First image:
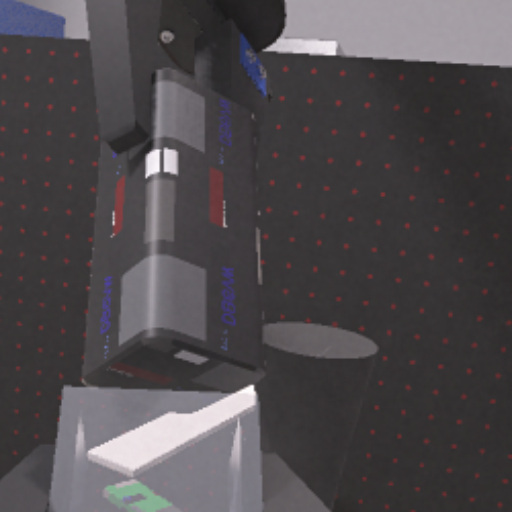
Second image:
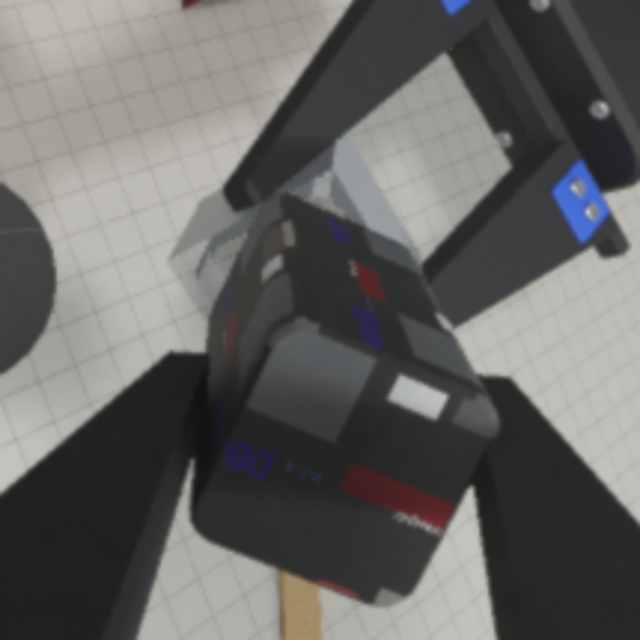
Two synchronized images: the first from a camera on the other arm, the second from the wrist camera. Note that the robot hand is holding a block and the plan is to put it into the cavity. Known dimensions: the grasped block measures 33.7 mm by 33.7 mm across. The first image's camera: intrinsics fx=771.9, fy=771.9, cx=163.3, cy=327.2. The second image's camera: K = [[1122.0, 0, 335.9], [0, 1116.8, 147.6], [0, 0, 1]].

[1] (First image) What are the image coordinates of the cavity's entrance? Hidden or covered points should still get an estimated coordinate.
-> [159, 434]
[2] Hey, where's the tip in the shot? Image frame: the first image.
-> [172, 381]
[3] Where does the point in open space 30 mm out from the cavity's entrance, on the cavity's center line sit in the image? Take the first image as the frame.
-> [163, 327]
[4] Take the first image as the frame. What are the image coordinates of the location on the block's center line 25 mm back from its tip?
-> [174, 289]
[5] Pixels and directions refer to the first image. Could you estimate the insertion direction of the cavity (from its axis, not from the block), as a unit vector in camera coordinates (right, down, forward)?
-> [-0.03, 0.82, -0.57]
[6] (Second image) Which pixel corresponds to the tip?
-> [311, 291]
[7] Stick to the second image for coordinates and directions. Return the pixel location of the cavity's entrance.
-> [298, 295]
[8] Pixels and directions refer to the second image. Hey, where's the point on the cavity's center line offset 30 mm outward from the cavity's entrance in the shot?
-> [288, 352]
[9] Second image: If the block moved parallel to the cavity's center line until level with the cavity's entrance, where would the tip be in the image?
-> [314, 273]
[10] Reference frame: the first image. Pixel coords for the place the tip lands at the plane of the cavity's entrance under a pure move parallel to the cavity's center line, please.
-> [170, 424]
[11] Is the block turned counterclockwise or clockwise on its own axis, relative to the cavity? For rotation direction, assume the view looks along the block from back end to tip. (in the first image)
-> counterclockwise
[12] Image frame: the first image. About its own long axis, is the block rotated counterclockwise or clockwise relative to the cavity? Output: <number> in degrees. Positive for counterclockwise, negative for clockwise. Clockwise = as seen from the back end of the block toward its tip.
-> 34
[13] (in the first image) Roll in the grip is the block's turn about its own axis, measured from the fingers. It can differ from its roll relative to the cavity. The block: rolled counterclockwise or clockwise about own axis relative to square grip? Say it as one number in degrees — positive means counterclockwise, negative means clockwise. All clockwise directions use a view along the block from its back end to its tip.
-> -22
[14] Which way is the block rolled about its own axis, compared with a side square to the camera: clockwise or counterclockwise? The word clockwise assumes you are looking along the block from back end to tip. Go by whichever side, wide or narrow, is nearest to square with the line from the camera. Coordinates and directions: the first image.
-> counterclockwise
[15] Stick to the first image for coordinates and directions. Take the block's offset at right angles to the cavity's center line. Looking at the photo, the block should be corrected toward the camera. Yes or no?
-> No
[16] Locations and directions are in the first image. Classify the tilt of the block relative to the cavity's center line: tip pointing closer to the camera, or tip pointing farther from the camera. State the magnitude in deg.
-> 7° farther
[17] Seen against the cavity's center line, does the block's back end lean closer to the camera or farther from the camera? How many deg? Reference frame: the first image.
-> 7° closer
